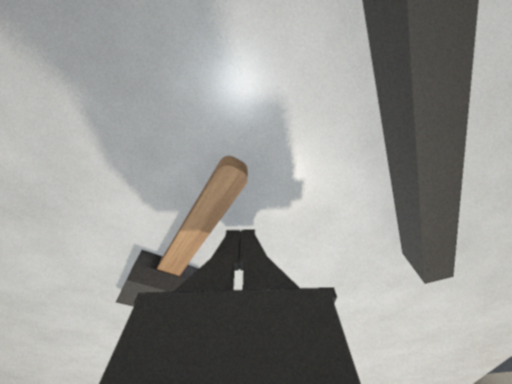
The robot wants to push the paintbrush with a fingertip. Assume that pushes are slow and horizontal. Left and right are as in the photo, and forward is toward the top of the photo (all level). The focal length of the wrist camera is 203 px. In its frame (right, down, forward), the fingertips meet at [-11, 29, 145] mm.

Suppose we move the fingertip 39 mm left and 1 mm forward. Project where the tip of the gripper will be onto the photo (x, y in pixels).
[185, 233]

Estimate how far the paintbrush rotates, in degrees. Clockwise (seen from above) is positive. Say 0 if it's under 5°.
-16

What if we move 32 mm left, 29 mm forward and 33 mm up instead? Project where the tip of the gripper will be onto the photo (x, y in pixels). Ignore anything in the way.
[170, 242]

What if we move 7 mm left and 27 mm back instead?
[233, 257]

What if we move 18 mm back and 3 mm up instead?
[241, 252]

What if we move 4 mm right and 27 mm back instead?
[247, 256]

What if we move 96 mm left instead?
[104, 235]
